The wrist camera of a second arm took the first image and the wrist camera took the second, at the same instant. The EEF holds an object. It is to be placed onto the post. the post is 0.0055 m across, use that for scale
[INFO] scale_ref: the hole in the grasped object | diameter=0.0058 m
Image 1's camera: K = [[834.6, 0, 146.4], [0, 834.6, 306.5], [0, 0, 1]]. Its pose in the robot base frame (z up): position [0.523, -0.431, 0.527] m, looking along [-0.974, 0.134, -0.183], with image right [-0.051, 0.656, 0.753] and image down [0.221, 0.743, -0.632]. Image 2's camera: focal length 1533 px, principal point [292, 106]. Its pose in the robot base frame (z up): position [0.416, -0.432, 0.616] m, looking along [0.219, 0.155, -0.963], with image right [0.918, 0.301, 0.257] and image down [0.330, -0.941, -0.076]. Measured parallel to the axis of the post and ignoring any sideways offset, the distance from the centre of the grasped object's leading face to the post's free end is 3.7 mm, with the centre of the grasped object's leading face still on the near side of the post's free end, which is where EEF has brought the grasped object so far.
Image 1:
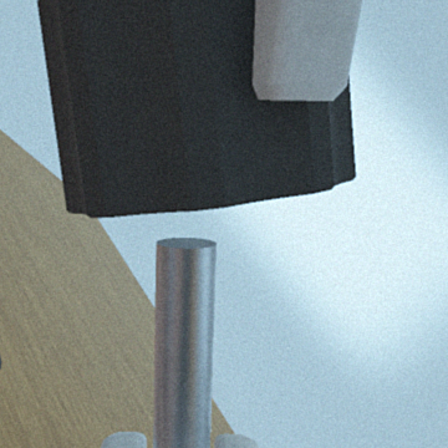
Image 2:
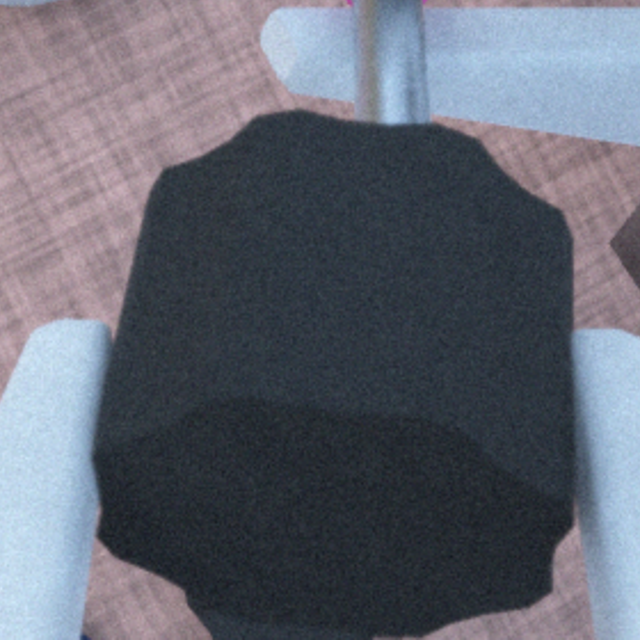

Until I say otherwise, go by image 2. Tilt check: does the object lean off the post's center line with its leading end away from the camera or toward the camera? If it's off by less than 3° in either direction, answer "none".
toward
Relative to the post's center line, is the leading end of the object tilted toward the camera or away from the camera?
toward
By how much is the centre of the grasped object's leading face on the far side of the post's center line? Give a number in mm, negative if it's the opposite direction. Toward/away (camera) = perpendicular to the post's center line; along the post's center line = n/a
-4
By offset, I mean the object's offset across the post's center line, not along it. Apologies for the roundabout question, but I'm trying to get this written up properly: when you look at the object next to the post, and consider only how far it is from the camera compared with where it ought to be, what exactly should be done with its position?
Move it farther from the camera
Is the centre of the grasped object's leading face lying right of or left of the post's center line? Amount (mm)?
left, 3 mm
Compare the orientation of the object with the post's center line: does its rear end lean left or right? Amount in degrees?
left, 6°
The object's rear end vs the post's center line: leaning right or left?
left
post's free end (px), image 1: [186, 242]
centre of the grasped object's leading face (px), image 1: [209, 196]
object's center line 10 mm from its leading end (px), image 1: [197, 87]
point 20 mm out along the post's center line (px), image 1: [191, 9]
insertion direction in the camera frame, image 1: [-0.01, 0.97, 0.26]
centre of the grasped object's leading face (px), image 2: [356, 250]
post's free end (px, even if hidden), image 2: [398, 245]
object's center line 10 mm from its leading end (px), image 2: [340, 386]
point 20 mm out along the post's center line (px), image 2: [409, 504]
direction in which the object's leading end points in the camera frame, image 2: [0.12, -0.73, 0.67]
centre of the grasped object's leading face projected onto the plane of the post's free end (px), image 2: [355, 207]
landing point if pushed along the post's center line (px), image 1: [208, 235]
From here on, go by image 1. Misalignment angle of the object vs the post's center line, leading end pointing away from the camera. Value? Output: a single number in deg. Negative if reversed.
-3
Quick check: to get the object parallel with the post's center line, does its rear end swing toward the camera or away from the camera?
toward
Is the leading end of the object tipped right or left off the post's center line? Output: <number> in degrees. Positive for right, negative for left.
8
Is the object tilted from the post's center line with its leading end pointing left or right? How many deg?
right, 8°
